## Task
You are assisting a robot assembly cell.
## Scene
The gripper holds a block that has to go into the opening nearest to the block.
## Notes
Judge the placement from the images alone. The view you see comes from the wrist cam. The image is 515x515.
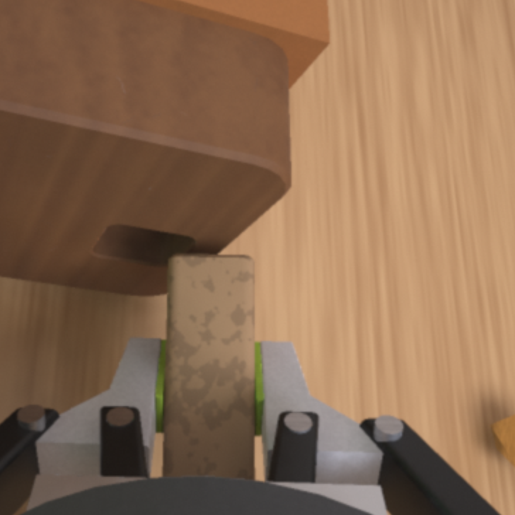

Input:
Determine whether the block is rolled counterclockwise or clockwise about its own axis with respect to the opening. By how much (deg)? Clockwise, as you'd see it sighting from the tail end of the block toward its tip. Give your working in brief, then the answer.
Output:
Across its tip, its midline runs from [173, 263] to [248, 264]
Matched to the opening, that would run from [175, 259] to [245, 267]
So it's rolled about 22° counterclockwise
Answer: counterclockwise, 22°
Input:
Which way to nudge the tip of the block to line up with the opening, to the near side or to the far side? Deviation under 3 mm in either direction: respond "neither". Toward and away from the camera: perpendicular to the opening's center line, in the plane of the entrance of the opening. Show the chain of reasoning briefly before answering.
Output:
Tip at [211, 263], opening at [141, 247]
Gap along the axis ≈ 3.5 mm
Pushed straight in, it lands at [211, 247]
Its miss has a component of 1.8 px to the near side
Scale that way ≈ 1.87 px/mm
Offset = 1.8 / 1.87 = 1.0 mm
Answer: neither
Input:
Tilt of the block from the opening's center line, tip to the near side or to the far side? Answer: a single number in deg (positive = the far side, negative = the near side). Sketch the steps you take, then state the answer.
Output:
If it were straight, the block would be seen about 69° from end-on
It's seen about 76° from end-on
Its tail end leans 76 - 69 = 7° to the far side, so its tip points to the near side
Answer: -7
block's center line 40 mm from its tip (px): [208, 470]
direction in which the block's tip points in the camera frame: [0.02, -0.96, 0.26]
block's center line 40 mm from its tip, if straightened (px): [207, 469]
